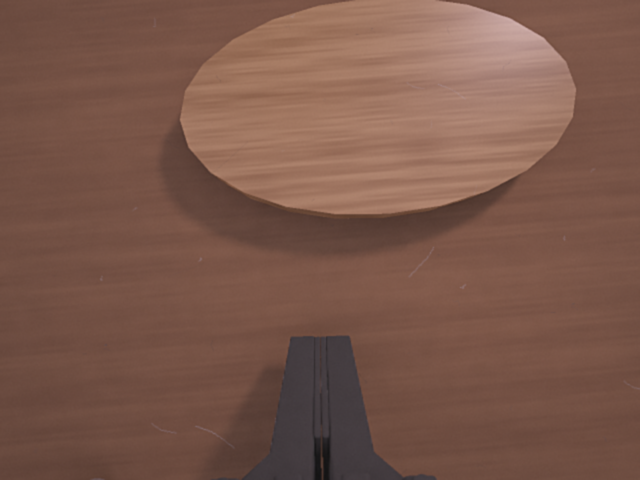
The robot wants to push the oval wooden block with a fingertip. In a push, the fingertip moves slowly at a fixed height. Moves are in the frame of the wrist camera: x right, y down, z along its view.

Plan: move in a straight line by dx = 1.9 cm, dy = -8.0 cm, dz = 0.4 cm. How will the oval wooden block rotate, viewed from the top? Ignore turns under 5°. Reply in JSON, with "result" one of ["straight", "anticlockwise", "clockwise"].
{"result": "straight"}

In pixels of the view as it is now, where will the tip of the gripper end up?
[369, 155]

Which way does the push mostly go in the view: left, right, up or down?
up

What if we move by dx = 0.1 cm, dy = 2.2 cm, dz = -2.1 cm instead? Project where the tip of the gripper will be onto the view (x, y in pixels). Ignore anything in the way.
[323, 448]

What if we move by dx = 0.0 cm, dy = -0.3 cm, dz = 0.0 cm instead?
[320, 352]
